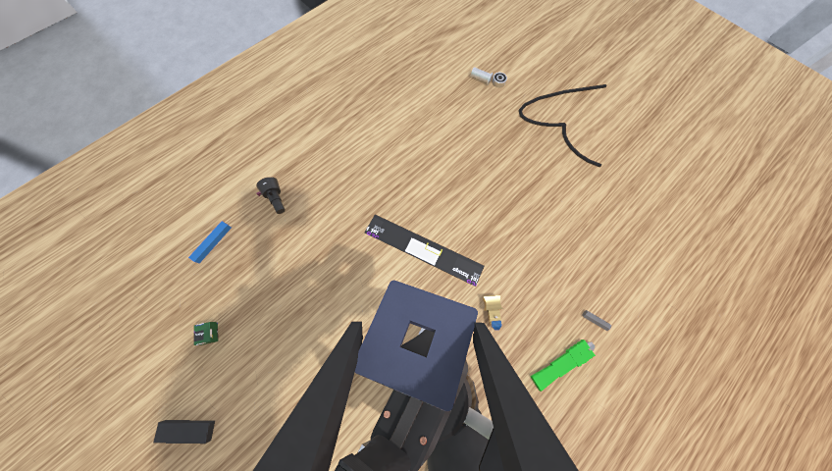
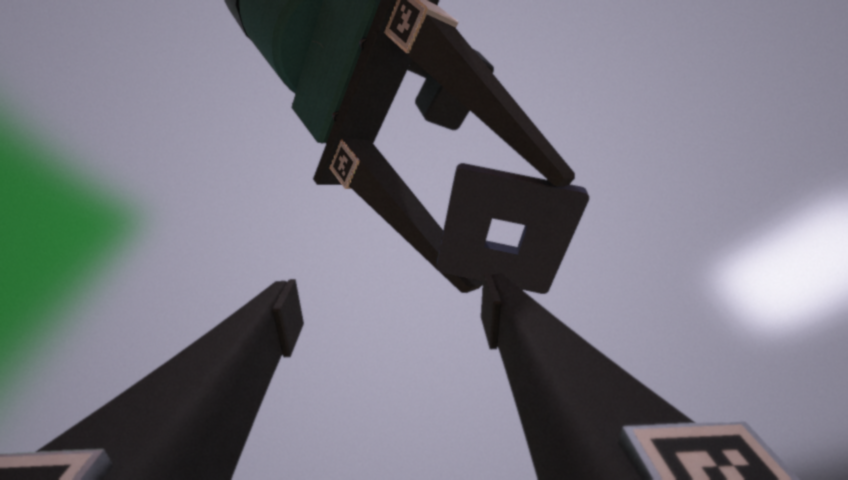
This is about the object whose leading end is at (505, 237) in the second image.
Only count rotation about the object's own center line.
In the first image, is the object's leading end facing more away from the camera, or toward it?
Away

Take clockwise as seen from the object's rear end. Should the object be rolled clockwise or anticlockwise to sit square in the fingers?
Anticlockwise

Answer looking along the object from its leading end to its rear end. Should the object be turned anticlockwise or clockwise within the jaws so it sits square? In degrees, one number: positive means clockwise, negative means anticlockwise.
20

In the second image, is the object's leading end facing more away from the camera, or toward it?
Toward
